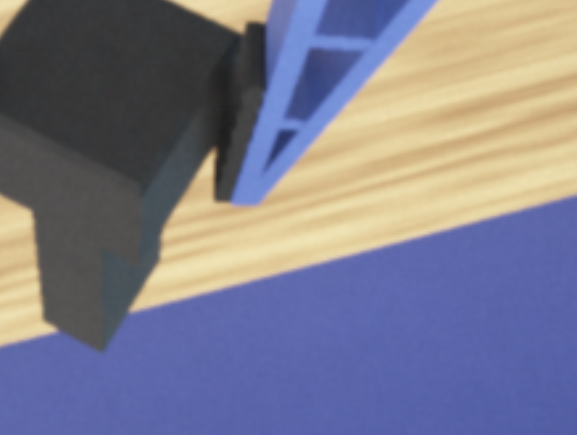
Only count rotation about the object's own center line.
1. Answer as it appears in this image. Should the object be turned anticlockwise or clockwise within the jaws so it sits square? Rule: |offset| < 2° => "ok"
Anticlockwise
